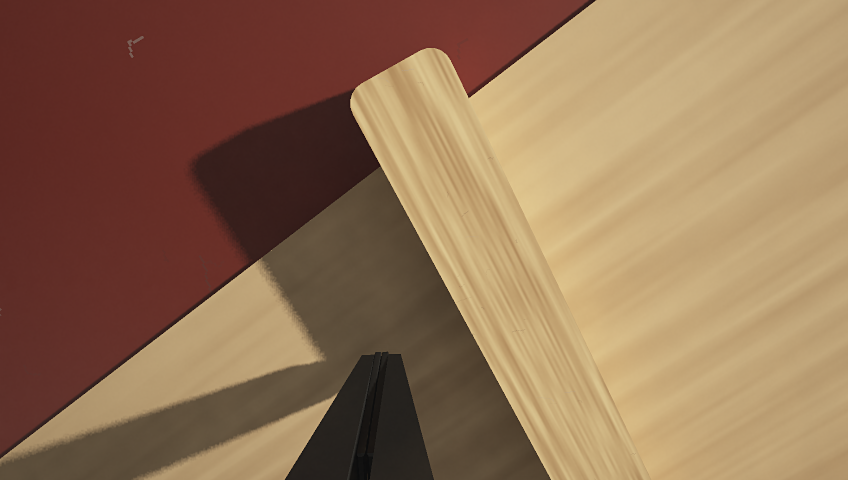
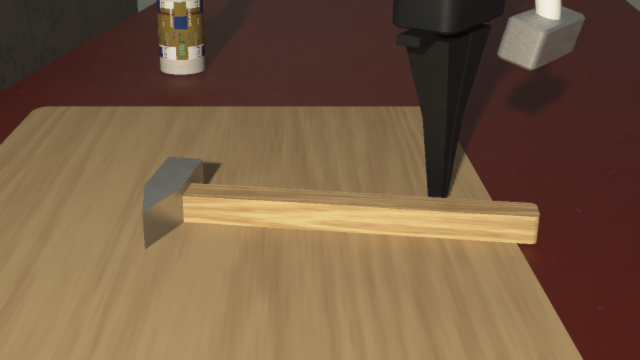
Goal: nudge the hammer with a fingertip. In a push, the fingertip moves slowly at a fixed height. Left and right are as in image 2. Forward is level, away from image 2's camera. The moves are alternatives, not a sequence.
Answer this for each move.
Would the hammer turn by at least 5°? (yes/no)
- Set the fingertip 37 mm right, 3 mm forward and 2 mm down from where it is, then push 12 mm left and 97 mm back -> yes
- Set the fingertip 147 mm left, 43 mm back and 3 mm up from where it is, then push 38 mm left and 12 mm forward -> yes
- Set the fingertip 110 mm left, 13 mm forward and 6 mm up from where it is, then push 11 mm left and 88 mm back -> yes
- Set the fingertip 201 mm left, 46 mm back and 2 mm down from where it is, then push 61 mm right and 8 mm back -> yes
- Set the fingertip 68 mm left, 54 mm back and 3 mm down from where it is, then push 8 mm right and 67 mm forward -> yes
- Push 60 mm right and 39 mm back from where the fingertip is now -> no
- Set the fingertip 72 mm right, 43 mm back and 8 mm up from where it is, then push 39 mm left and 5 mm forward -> no
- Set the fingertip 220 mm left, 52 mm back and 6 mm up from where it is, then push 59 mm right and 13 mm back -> yes
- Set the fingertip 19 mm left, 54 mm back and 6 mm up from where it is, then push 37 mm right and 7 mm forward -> no
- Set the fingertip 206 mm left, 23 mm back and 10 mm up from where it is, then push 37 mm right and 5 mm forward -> no
